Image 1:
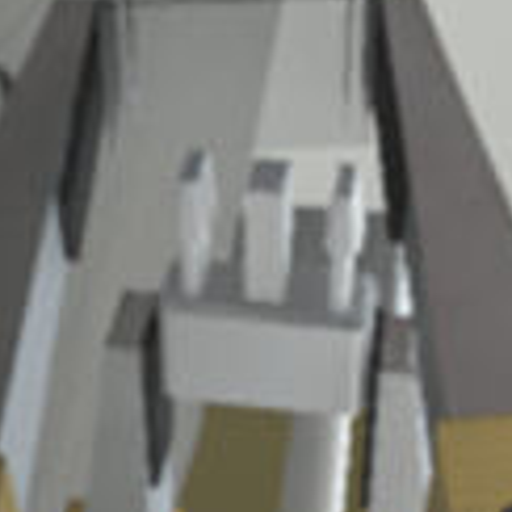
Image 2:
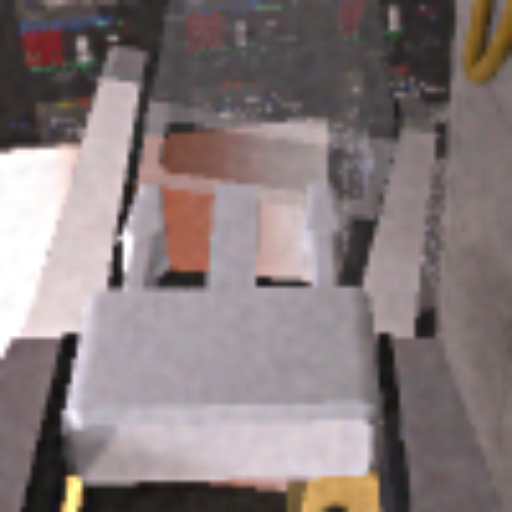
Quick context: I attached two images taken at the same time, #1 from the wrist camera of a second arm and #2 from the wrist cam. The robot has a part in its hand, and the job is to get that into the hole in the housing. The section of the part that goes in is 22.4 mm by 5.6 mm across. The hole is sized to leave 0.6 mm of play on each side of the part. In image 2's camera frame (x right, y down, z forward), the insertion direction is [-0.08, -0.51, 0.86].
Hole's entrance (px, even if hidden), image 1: (242, 116)
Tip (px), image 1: (269, 172)
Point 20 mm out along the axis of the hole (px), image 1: (244, 245)
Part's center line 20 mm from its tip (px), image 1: (268, 295)
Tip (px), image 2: (236, 204)
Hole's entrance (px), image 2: (267, 162)
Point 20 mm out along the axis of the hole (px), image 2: (263, 273)
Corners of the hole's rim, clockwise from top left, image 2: (166, 120), (375, 154), (362, 202), (157, 170)
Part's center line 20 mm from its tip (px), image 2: (230, 327)
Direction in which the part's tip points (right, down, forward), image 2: [-0.09, -0.51, 0.86]
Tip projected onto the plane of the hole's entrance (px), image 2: (239, 165)
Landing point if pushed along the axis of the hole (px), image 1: (269, 121)
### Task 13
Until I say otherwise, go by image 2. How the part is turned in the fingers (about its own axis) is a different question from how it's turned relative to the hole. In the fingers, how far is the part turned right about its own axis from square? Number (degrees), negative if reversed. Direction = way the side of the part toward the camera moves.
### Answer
-1
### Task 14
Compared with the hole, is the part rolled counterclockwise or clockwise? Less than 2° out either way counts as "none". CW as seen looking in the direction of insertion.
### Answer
Counterclockwise
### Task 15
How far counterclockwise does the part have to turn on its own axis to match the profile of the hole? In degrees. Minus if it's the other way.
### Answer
-11
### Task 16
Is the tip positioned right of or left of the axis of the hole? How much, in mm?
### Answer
3.1 mm left
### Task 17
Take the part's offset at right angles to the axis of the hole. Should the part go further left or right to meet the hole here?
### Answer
right
